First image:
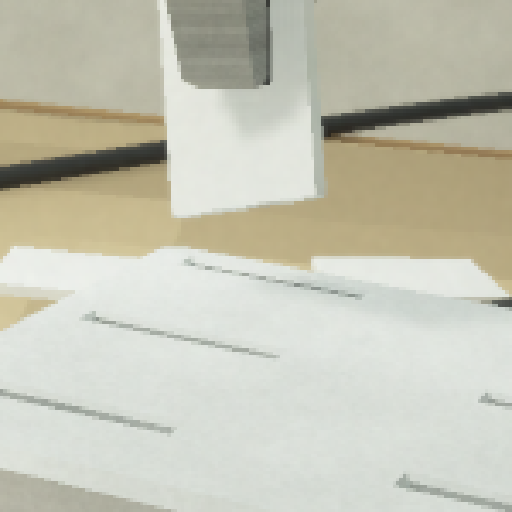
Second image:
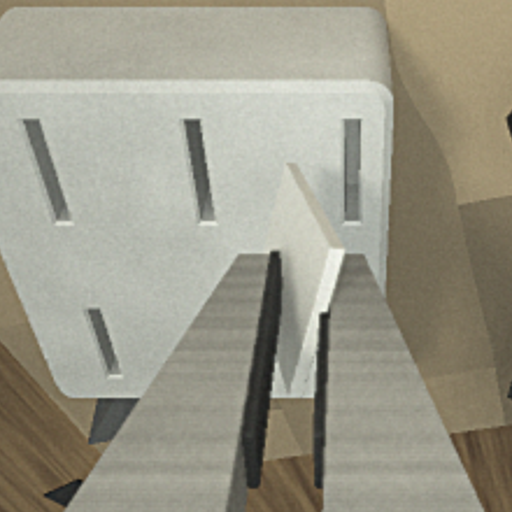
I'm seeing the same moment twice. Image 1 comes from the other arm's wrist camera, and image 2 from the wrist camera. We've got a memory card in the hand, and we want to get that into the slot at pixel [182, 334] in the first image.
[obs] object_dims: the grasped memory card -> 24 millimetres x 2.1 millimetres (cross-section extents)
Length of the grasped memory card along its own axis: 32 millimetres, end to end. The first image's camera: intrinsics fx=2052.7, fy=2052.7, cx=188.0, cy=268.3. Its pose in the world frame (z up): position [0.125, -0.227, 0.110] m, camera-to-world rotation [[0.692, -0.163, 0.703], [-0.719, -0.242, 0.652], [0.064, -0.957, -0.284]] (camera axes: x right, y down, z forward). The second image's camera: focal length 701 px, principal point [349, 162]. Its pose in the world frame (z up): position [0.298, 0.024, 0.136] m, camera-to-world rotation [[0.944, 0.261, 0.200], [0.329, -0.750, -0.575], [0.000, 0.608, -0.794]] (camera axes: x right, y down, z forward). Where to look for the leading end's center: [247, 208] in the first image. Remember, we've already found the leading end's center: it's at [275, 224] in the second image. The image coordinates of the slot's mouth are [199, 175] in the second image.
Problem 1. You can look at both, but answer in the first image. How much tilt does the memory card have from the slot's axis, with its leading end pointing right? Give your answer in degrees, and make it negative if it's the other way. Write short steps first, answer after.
Leading end at [247, 208]
10 mm back along its center line: [242, 129]
If it were straight, that would be at [252, 131]
The difference has a component of 10.4 px left
At about 7.94 px/mm, that's 10.4 / 7.94 = 1.3 mm
Its tail end leans asin(1.3 / 10) = 7° that way, so its leading end points right
So: 7

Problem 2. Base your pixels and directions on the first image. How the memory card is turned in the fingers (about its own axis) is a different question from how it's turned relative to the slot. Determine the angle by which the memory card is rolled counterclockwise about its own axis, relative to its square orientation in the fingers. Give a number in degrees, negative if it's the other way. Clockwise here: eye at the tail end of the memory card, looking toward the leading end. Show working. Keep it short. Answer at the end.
Across its leading end, its midline runs from [177, 218] to [321, 197]
Square in the fingers, that would run from [163, 217] to [334, 198]
So it's rolled about 16° clockwise
So: -16

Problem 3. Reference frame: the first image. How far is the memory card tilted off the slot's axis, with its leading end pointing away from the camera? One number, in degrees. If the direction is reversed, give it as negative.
-21

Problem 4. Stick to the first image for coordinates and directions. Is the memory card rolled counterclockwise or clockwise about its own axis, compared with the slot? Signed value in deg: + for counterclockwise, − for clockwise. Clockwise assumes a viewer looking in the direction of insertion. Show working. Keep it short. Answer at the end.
Across its leading end, its midline runs from [177, 218] to [321, 197]
Matched to the slot, that would run from [161, 217] to [335, 198]
So it's rolled about 18° clockwise
So: -18

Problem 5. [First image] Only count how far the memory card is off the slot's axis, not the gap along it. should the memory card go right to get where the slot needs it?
no

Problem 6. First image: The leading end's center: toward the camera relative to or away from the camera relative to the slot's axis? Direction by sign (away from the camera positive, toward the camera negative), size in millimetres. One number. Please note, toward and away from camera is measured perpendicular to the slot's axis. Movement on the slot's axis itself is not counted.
13.9
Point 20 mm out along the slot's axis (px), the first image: [192, 174]
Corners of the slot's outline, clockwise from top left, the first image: [85, 318], [96, 312], [280, 350], [271, 356]
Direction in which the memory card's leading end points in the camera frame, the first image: [0.06, 1.00, -0.07]
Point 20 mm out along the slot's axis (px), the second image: [179, 249]
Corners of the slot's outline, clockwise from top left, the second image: [182, 121], [199, 121], [215, 223], [200, 223]
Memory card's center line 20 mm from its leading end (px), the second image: [298, 282]
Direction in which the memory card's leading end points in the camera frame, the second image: [-0.27, -0.36, 0.89]
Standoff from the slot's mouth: 12.7 mm
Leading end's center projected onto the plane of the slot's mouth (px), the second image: [280, 179]
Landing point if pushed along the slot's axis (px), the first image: [239, 303]
